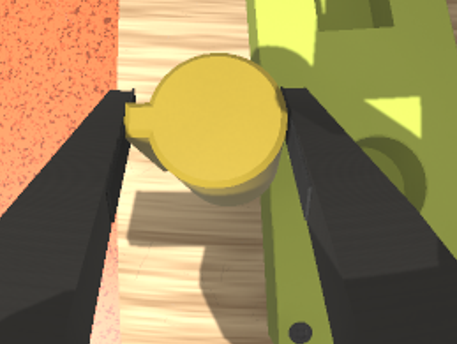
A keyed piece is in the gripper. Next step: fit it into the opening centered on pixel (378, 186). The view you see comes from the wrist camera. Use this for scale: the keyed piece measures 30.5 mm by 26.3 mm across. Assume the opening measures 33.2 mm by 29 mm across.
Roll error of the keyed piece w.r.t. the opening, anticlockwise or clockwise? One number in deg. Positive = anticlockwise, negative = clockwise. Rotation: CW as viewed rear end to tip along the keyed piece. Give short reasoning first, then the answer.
Across its tip, its midline runs from (176, 159) to (282, 155)
Matched to the opening, that would run from (176, 161) to (282, 154)
So it's rolled about 2° clockwise
Final answer: -2
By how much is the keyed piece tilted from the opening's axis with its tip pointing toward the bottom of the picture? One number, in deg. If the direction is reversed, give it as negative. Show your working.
Tip at (229, 158)
30 mm back along its center line: (221, 135)
If it were straight, that would be at (234, 139)
The difference has a component of 4.5 px toward the top of the picture
At about 4.59 px/mm, that's 4.5 / 4.59 = 1.0 mm
Its rear end leans asin(1.0 / 30) = 2° that way, so its tip points toward the bottom of the picture
Final answer: 2
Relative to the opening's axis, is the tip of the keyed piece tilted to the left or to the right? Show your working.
Tip at (229, 158)
30 mm back along its center line: (221, 135)
If it were straight, that would be at (234, 139)
The difference has a component of 12.4 px to the left
At about 4.74 px/mm, that's 12.4 / 4.74 = 2.6 mm
Its rear end leans asin(2.6 / 30) = 5° that way, so its tip points to the right
Final answer: Right
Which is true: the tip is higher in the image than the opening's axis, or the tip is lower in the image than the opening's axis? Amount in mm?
Higher, 9.6 mm
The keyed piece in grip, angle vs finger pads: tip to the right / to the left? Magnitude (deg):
Right, 5°
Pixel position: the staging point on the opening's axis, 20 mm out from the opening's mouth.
(403, 179)
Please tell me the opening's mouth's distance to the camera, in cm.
15.2 cm
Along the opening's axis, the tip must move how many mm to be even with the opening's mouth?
1.6 mm
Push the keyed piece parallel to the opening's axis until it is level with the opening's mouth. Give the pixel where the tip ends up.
(228, 159)
